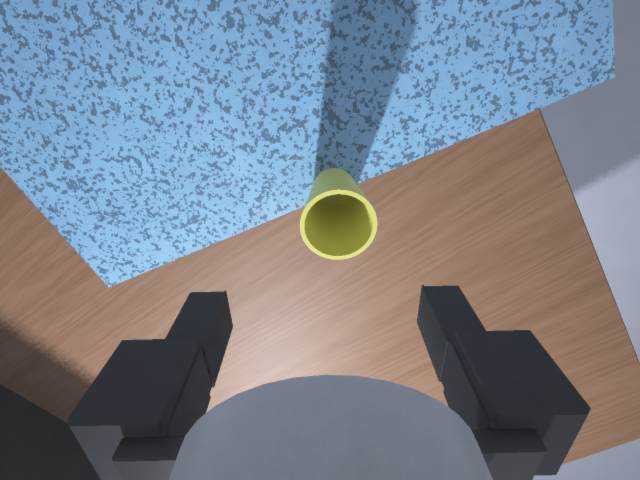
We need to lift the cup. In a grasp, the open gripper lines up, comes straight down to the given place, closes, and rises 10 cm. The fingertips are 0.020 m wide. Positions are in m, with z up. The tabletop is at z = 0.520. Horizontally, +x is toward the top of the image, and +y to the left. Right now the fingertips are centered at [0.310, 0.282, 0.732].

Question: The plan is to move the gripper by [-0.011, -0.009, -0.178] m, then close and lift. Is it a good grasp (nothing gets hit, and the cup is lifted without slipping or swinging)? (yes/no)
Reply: yes

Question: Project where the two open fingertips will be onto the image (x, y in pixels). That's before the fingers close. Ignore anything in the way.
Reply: [286, 191] and [376, 188]

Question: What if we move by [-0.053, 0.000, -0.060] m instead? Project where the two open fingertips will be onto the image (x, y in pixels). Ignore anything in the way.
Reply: [260, 313] and [384, 309]

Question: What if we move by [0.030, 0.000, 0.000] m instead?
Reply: [220, 248] and [429, 242]
